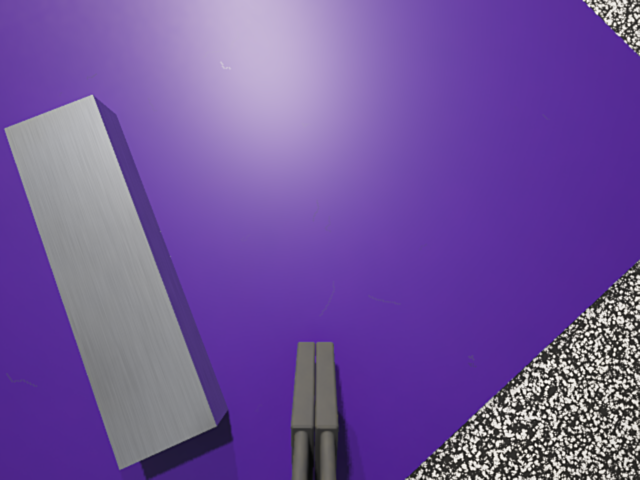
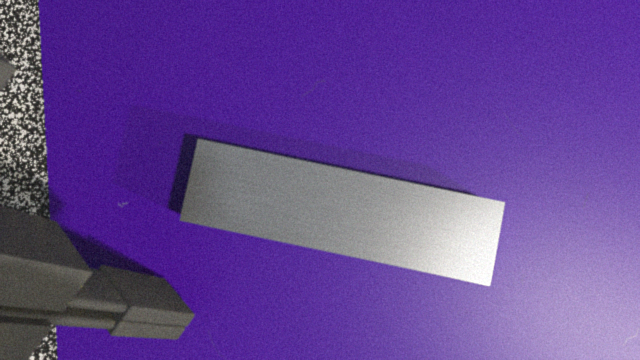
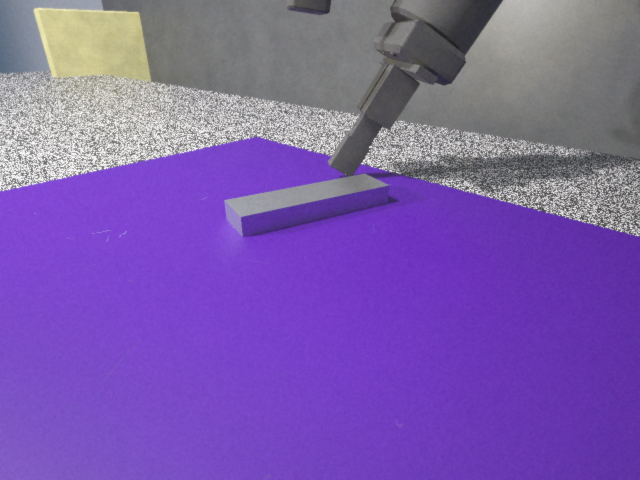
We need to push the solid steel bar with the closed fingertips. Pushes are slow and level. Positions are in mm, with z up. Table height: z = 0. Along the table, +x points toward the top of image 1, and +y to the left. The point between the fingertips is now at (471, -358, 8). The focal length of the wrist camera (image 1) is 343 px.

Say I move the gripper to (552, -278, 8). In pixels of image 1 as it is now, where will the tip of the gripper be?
(103, 144)

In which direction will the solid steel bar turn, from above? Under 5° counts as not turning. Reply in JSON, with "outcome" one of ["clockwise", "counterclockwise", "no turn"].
{"outcome": "counterclockwise"}

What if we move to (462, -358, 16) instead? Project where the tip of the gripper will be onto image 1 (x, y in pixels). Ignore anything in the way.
(315, 404)

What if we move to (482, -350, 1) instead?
(295, 334)
